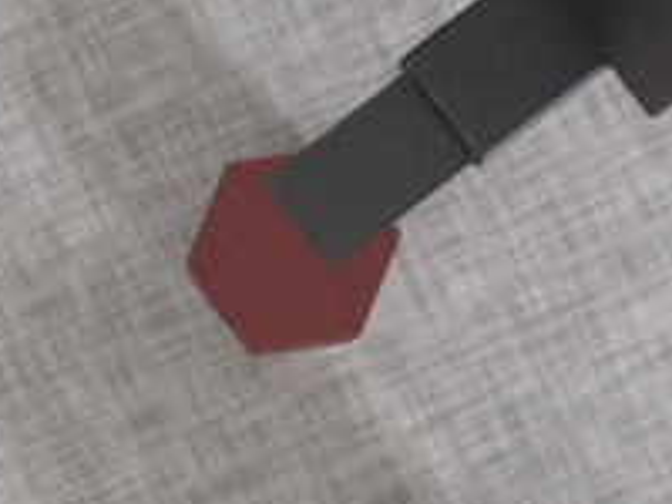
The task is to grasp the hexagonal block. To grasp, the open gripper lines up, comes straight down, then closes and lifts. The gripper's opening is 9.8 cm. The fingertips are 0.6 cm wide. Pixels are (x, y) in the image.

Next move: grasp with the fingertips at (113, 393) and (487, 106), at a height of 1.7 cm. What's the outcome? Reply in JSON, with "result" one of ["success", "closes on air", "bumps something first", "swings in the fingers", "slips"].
{"result": "success"}
